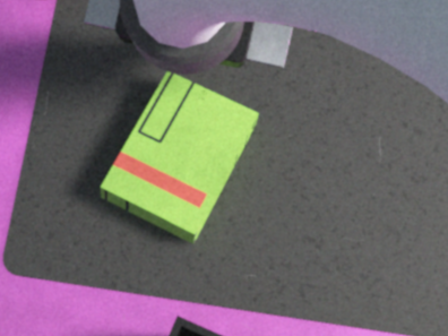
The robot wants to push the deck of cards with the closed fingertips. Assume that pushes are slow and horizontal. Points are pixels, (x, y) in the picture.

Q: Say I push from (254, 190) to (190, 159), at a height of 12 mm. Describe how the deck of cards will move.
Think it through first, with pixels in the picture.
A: In the picture, it goes mostly left.
The center of mass is at (180, 155).
The push's line passes through the center of mass.
Pushing left, through the center of mass, slides it with almost no turn.
Answer: It slides along with almost no turn.
